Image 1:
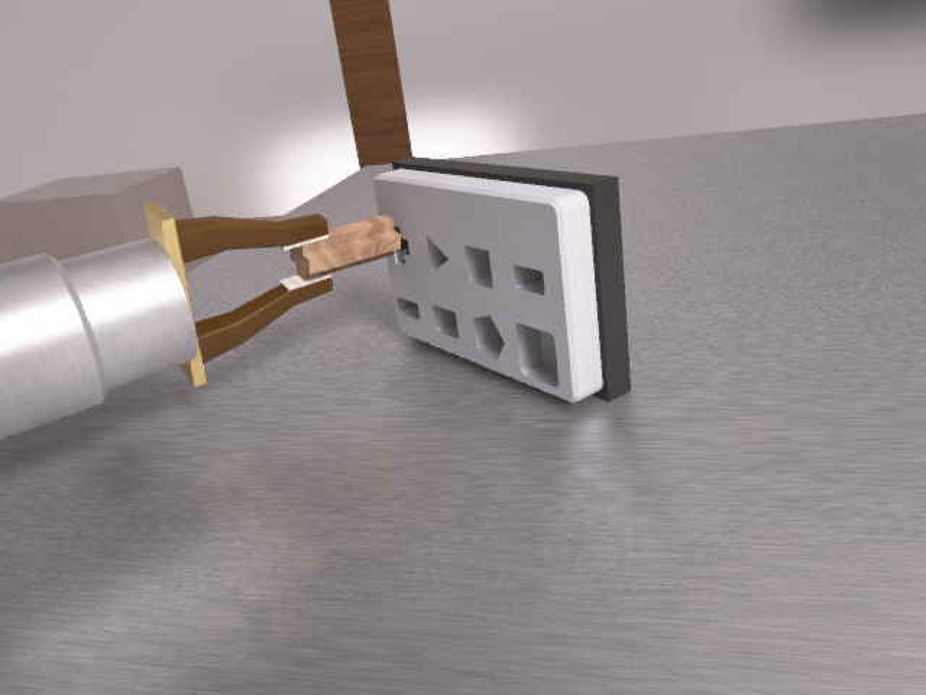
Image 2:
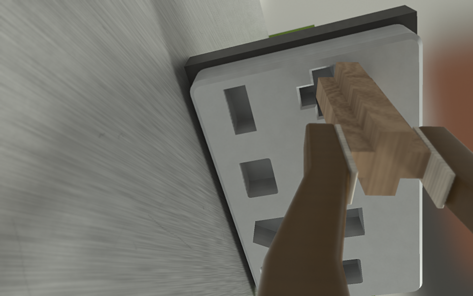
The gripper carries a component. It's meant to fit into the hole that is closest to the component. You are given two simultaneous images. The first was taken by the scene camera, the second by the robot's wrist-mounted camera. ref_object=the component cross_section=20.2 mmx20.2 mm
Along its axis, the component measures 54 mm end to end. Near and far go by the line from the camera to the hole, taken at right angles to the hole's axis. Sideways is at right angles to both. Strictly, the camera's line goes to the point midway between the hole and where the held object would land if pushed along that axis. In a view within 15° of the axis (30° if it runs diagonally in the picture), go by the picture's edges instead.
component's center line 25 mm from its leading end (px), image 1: (349, 245)
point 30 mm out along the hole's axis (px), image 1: (349, 261)
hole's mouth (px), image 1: (397, 245)

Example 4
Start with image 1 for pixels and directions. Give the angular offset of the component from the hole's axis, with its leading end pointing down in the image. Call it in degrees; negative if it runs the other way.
1

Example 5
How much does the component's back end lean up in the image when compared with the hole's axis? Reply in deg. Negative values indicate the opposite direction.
1
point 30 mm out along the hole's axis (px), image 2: (339, 128)
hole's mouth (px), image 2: (326, 93)
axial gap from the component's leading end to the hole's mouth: 2.2 mm

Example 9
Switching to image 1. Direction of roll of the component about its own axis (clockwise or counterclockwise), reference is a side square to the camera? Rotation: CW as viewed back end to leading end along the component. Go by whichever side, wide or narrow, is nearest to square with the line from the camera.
clockwise

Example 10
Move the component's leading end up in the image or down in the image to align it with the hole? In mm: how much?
6.8 mm down
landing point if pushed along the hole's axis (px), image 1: (393, 233)
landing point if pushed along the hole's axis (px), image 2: (342, 85)
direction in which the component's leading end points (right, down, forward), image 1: [0.79, -0.30, 0.54]

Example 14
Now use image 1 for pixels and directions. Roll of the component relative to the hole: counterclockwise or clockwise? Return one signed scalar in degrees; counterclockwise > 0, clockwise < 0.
-14

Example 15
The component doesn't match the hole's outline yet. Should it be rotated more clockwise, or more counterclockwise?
It should be rotated more counterclockwise.
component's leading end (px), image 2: (343, 87)
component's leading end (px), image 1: (390, 234)
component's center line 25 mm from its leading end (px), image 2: (359, 116)
